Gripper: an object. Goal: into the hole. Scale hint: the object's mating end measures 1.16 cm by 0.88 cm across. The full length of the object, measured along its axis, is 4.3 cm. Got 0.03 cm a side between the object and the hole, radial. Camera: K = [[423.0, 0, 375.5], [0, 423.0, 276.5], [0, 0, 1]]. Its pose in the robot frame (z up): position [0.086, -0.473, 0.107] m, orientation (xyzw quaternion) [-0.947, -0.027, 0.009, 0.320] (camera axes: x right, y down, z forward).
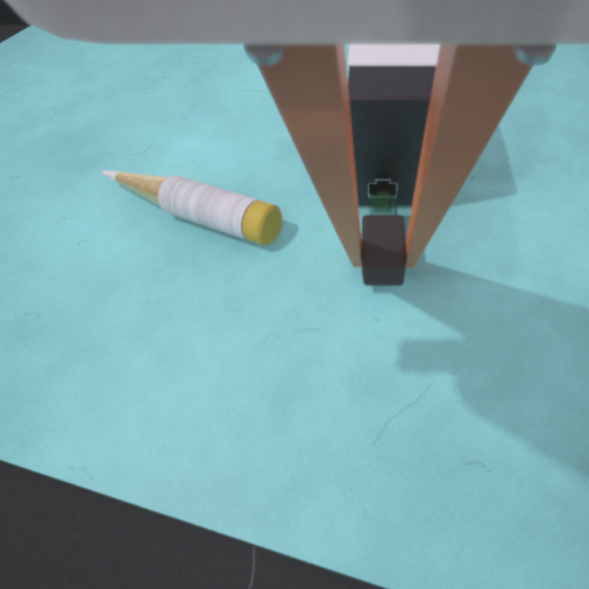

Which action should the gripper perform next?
It's lined up and straight, so slide it straight in.

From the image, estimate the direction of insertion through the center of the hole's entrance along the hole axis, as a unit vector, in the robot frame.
[-0.06, 1.00, 0.00]

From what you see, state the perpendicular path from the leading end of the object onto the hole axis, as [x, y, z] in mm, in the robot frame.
[0.0, 0.0, -0.2]

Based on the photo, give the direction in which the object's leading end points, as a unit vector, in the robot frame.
[-0.05, 1.00, 0.00]
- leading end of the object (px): (382, 200)
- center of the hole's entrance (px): (382, 190)
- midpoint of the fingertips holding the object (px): (383, 257)
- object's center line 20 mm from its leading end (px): (383, 233)
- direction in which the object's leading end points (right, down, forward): [0.00, -0.80, 0.61]
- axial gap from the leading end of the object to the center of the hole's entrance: 7.0 mm
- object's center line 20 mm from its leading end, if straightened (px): (383, 233)
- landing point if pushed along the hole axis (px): (382, 189)
